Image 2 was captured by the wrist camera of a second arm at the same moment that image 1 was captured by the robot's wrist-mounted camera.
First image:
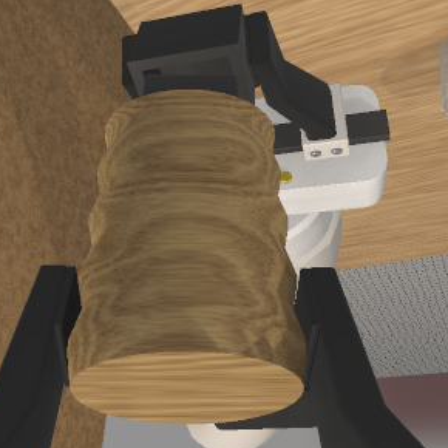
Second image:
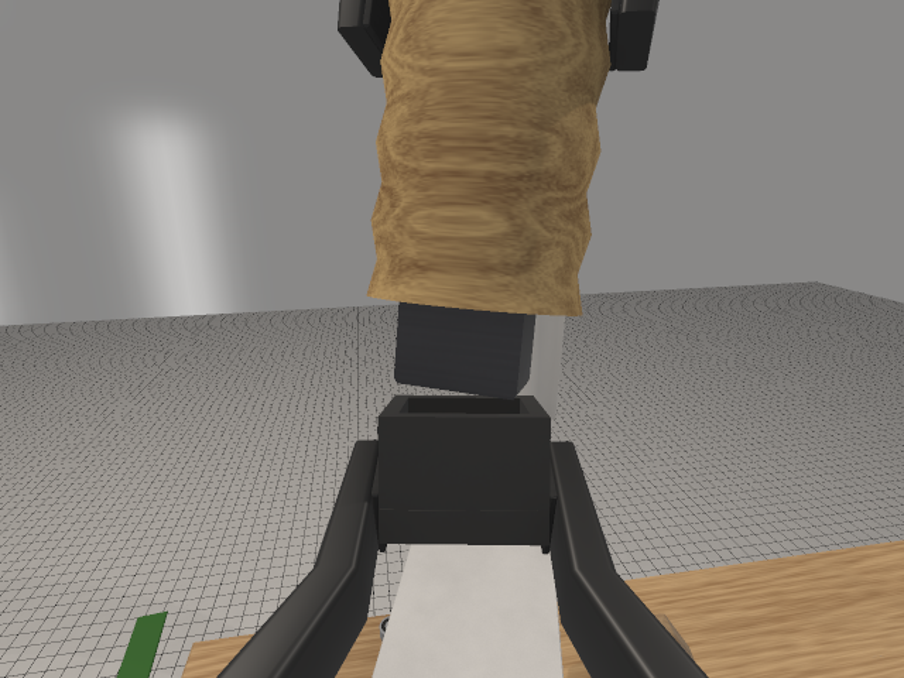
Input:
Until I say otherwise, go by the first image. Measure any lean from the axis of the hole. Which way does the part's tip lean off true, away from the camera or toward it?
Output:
Toward
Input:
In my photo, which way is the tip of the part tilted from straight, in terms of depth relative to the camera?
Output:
Toward the camera
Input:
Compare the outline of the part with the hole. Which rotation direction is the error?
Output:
Clockwise
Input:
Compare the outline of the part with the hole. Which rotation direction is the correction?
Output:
Counterclockwise
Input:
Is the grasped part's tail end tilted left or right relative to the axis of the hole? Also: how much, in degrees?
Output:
right, 6°
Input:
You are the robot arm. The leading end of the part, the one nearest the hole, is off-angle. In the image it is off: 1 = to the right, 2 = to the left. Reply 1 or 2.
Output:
2
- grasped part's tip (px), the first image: [190, 98]
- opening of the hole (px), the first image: [192, 89]
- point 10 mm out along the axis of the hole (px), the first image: [188, 110]
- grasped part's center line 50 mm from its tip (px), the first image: [188, 237]
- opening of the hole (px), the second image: [464, 405]
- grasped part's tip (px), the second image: [464, 384]
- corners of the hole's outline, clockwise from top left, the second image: [408, 397], [520, 398], [529, 413], [398, 413]
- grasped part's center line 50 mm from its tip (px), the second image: [485, 131]
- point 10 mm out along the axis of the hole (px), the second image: [464, 356]
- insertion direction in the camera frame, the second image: [0.00, 1.00, 0.06]
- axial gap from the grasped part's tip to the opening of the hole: 4.3 mm
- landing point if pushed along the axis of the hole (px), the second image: [464, 405]
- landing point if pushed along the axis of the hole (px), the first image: [192, 89]
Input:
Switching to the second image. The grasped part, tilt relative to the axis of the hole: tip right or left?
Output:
left
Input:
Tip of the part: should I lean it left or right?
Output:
Right.
